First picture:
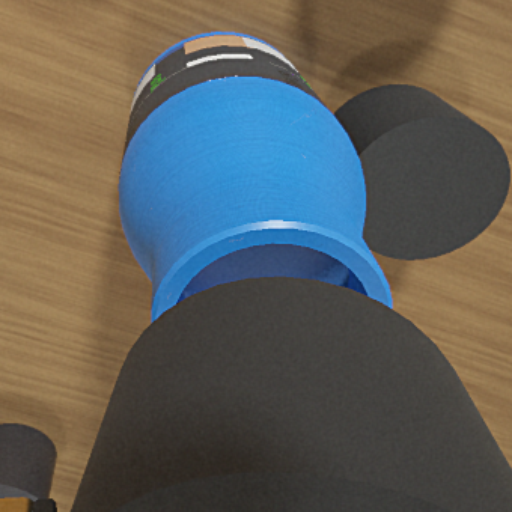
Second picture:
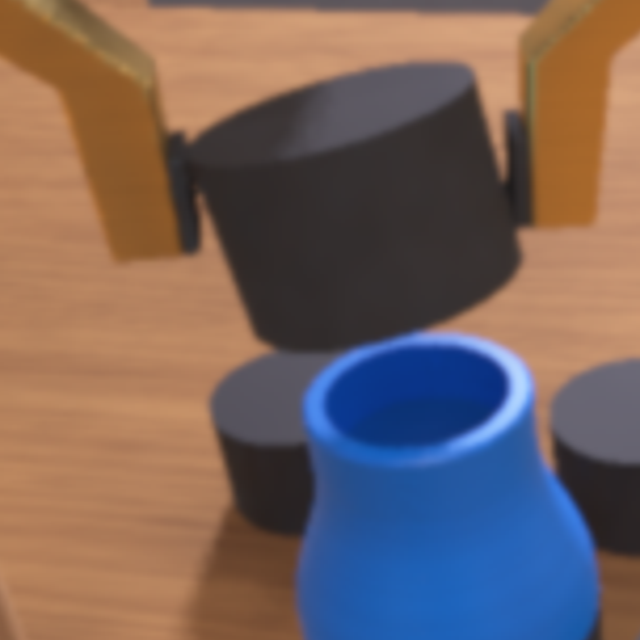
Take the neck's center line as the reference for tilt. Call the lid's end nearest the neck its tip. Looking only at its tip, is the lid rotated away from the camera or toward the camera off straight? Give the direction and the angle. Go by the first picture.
Away from the camera, 11°

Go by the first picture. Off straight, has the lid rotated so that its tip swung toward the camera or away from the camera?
Away from the camera

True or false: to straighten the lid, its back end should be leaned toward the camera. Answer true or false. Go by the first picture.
false

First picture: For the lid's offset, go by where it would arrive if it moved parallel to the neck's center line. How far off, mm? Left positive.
1.8 mm

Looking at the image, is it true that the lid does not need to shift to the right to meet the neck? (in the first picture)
No

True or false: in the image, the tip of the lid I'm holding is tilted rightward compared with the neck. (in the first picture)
True

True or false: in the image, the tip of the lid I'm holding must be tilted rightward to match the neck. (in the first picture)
False

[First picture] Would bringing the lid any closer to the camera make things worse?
Yes

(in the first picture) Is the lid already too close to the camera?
Yes
